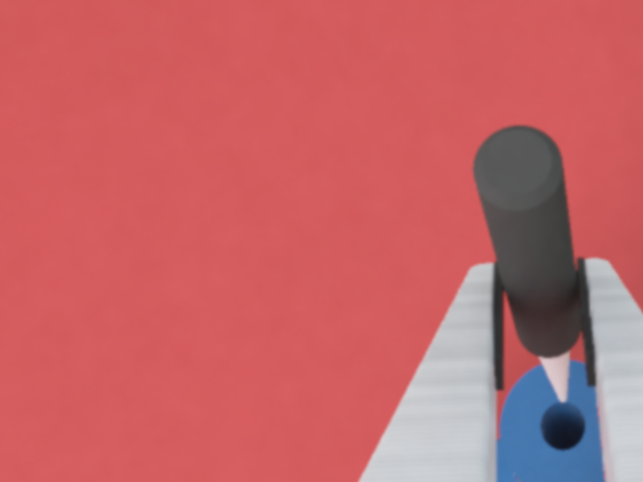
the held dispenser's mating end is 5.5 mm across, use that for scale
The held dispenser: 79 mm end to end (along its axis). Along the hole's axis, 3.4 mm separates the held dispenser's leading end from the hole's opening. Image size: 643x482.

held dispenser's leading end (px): (563, 397)
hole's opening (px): (562, 425)
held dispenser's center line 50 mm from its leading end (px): (539, 276)
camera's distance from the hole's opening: 17.1 cm
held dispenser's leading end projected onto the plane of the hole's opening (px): (565, 406)
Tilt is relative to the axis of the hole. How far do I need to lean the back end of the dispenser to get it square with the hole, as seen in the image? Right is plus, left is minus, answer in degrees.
-2°
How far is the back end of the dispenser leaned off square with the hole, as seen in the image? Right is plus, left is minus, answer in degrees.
2°
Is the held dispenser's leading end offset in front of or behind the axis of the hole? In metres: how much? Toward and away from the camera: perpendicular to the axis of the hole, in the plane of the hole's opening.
behind, 0.002 m
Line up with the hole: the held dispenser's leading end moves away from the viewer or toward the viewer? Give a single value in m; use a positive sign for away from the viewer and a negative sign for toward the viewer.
-0.002
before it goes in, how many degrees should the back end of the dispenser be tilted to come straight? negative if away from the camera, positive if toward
-6°
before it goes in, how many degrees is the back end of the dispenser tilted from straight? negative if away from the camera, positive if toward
+6°
